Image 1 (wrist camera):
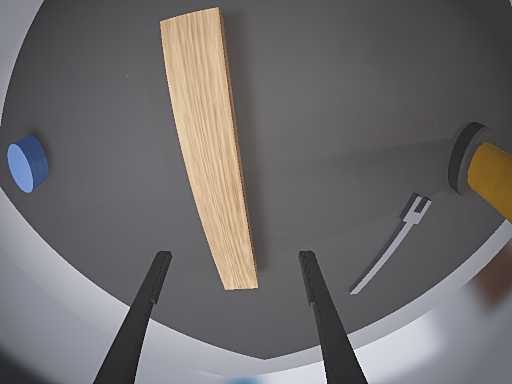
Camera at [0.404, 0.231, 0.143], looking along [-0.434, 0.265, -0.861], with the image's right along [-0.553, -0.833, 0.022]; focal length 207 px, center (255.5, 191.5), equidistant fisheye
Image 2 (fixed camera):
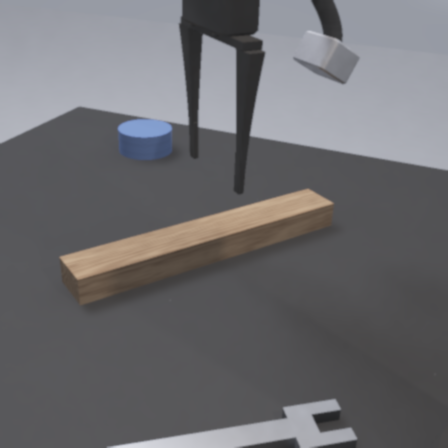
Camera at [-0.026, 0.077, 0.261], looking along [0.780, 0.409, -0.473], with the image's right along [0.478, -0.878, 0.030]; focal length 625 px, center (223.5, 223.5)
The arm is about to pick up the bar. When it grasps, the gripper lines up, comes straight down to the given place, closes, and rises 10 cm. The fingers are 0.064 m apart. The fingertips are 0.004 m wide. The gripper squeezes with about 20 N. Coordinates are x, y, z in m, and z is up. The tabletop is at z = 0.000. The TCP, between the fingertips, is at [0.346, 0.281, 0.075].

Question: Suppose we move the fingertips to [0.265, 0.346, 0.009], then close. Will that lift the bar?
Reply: Yes.

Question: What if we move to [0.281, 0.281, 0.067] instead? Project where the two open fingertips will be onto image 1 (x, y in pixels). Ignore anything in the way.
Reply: [245, 297] and [333, 290]

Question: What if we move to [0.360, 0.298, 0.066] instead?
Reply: [141, 235] and [254, 238]

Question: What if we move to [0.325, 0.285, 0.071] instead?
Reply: [196, 272] and [306, 270]

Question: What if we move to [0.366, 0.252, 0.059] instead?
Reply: [192, 181] and [327, 179]
